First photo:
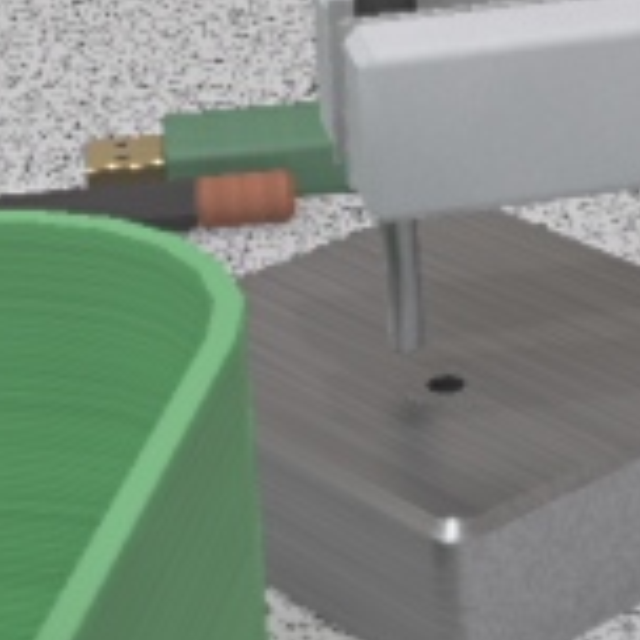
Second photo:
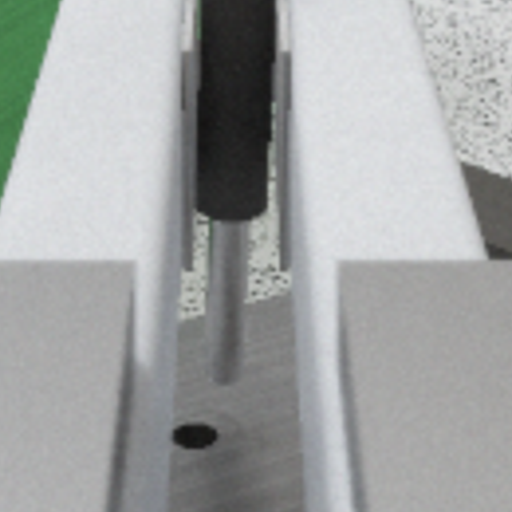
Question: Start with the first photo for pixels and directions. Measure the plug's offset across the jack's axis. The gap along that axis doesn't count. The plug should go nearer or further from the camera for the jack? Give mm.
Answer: Nearer, 1.9 mm.
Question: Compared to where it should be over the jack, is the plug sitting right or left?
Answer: left
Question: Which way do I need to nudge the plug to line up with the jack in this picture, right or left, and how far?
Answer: Right, 4.2 mm
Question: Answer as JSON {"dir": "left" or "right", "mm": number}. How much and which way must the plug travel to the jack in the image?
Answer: {"dir": "right", "mm": 4.2}
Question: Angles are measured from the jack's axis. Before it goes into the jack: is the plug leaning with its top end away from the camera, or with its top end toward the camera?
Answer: away
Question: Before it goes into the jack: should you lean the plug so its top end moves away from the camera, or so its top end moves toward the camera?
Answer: toward
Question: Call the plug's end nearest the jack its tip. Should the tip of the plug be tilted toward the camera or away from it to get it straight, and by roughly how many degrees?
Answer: Away from the camera, 2°
